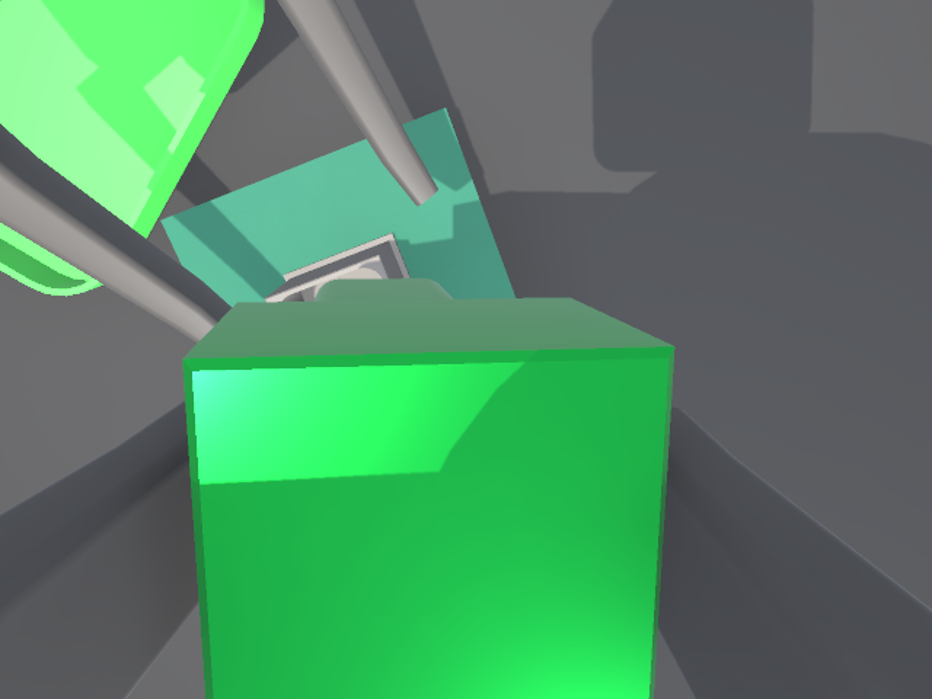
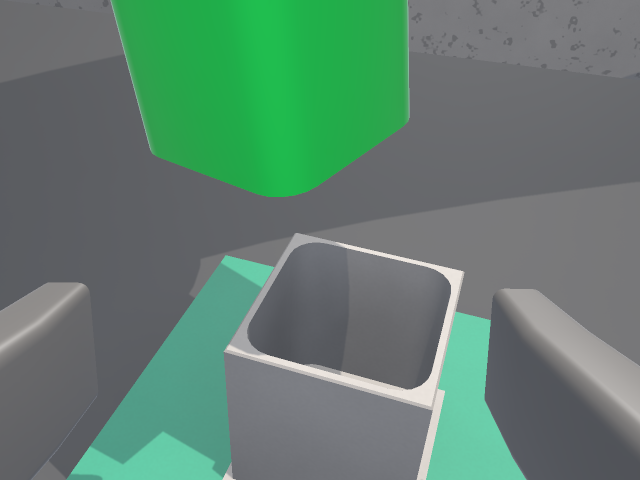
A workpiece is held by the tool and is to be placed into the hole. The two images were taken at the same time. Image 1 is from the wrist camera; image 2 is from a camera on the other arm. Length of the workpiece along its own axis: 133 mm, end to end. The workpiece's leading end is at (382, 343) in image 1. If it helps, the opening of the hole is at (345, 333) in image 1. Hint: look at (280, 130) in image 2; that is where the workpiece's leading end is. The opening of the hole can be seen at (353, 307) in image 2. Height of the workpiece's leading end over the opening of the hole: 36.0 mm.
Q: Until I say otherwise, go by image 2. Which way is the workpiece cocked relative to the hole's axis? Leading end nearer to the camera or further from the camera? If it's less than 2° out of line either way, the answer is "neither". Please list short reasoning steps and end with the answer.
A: If it were straight, the workpiece would be seen about 62° from end-on
It's seen about 65° from end-on
Its back end leans 65 - 62 = 3° further from the camera, so its leading end points nearer to the camera
Answer: Nearer
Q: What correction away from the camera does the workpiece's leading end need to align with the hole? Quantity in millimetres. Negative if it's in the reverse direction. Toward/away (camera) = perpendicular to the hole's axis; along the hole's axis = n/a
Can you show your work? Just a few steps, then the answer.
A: Image 2: leading end at (280, 130), hole at (353, 307)
Image 1: leading end at (382, 343), hole at (345, 333)
Let g be the gap along the axis, d the offset away from image 2's camera, and s the offset to the right in image 2
s ≈ -15.2 mm
In image 2 it looks 28.5 mm out along the axis: 0.73 g + 0.68 d + 0.05 s = 28.5
In image 1 it looks 9.8 mm across the axis (right is positive): 0.93 d - 0.37 s = 9.8
Solving: g = 35.9 mm, d = 4.5 mm
Answer: -4.5
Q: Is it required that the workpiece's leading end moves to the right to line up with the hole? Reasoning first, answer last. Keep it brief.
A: Leading end at (280, 130), hole at (353, 307)
Gap along the axis ≈ 36.0 mm
Pushed straight in, it lands at (279, 288)
Its miss has a component of 75.3 px to the left
Scale that way ≈ 4.97 px/mm
Offset = 75.3 / 4.97 = 15.2 mm
Answer: Yes
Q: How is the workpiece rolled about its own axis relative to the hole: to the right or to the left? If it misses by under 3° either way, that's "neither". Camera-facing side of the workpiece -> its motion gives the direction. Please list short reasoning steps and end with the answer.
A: Across its leading end, its midline runs from (204, 174) to (343, 93)
Matched to the hole, that would run from (238, 181) to (312, 89)
So it's rolled about 21° to the left
Answer: Left
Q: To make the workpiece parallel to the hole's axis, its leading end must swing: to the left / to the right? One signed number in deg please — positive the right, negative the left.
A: -8
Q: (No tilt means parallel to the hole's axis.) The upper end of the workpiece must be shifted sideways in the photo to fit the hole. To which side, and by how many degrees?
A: Right, 8°
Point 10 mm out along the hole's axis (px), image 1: (341, 340)
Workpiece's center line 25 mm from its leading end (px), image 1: (387, 362)
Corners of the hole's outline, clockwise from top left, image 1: (271, 301), (375, 261), (417, 364), (316, 402)
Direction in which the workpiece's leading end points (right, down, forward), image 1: [-0.15, -0.20, 0.97]
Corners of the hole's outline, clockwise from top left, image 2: (299, 237), (455, 273), (425, 398), (235, 346)
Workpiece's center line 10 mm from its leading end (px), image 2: (272, 73)
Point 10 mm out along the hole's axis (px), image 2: (357, 268)
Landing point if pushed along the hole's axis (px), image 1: (391, 316)
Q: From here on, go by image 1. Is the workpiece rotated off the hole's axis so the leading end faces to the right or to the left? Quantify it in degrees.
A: 8° left
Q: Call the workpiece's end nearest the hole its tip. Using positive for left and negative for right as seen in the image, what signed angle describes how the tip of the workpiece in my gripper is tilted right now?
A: 8°
